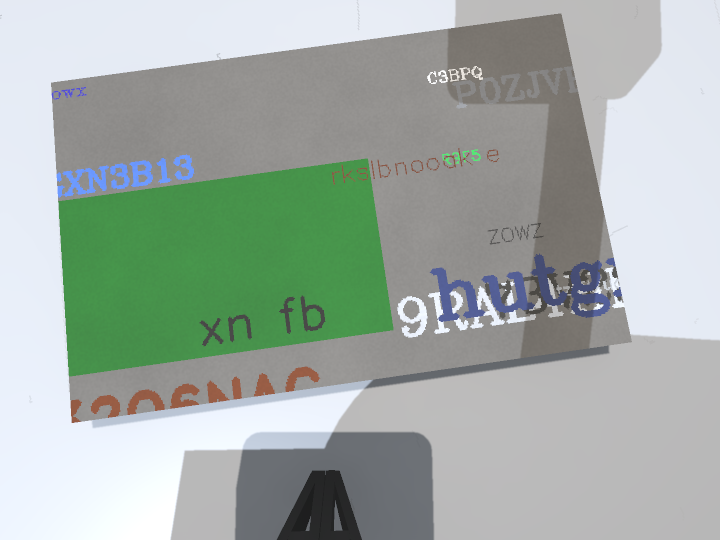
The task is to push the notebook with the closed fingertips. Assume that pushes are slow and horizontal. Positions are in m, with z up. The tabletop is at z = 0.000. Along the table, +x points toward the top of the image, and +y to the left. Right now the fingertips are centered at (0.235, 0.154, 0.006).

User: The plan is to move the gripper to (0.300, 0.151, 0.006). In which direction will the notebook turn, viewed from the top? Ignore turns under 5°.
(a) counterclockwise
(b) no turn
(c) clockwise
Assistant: b
